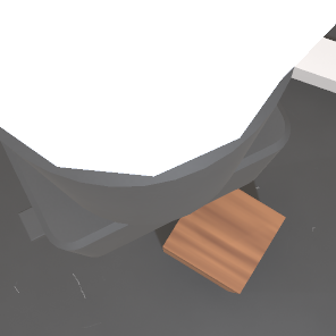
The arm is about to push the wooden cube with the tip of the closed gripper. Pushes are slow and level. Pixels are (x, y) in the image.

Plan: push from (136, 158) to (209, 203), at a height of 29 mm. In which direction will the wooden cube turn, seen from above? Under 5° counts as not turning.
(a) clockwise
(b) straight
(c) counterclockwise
a
